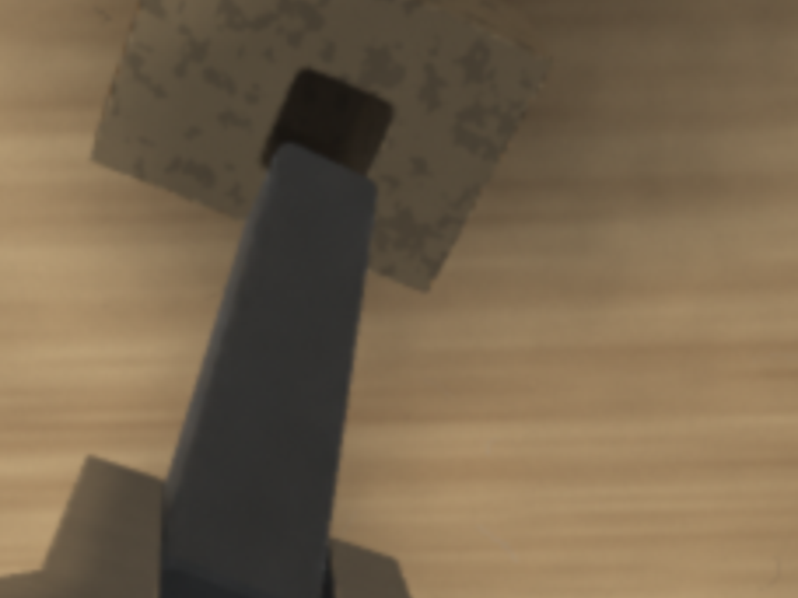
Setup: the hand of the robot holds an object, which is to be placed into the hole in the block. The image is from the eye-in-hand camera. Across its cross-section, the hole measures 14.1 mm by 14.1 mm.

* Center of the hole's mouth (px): (327, 138)
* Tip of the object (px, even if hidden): (310, 208)
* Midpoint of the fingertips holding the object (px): (222, 563)
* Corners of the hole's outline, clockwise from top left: (300, 64), (400, 107), (352, 207), (256, 168)
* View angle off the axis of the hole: 19.0°
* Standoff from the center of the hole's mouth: 9.5 mm
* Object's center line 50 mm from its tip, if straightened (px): (331, 405)
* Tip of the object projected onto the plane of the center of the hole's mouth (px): (307, 180)

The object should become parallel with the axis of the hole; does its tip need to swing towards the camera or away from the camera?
Away

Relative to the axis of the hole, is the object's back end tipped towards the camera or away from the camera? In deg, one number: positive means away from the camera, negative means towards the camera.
+1.7

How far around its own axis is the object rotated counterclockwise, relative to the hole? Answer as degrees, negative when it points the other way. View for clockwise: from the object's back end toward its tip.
0.0

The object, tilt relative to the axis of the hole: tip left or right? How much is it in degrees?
Right, 8.3°

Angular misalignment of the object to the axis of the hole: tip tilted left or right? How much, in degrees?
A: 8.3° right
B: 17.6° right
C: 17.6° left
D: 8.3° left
A

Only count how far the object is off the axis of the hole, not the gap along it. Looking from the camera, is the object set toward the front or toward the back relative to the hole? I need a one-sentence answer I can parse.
It is set toward the back.

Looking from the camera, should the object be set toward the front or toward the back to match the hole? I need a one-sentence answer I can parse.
It should be set toward the front.
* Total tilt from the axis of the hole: 8.4°
